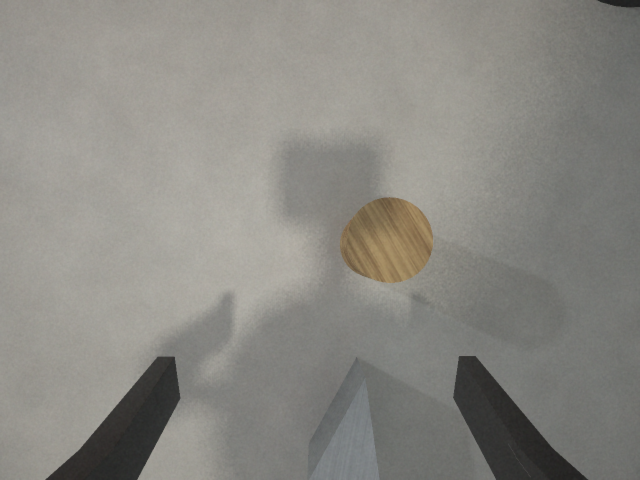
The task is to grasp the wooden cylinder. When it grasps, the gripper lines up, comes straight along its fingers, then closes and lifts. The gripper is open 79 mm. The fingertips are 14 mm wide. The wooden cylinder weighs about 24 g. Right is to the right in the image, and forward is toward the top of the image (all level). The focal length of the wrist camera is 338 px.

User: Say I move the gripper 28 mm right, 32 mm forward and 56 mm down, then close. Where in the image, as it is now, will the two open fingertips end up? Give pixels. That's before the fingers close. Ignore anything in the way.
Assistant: (291, 262) and (464, 263)

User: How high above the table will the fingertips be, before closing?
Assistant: 22 mm

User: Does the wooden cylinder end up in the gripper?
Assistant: Yes.

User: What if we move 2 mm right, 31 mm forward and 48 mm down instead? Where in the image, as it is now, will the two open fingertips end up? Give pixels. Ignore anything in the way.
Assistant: (229, 265) and (412, 266)

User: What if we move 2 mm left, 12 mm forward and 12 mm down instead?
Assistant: (188, 326) and (435, 326)

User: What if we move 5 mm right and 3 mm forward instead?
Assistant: (194, 368) and (471, 367)

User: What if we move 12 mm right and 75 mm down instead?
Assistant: (262, 326) and (418, 326)

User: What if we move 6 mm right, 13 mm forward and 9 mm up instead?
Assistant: (189, 338) and (491, 337)

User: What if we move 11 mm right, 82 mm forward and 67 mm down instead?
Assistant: (259, 162) and (418, 163)

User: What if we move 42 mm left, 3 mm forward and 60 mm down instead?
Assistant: (140, 327) and (312, 327)

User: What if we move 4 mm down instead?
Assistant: (183, 373) and (450, 372)
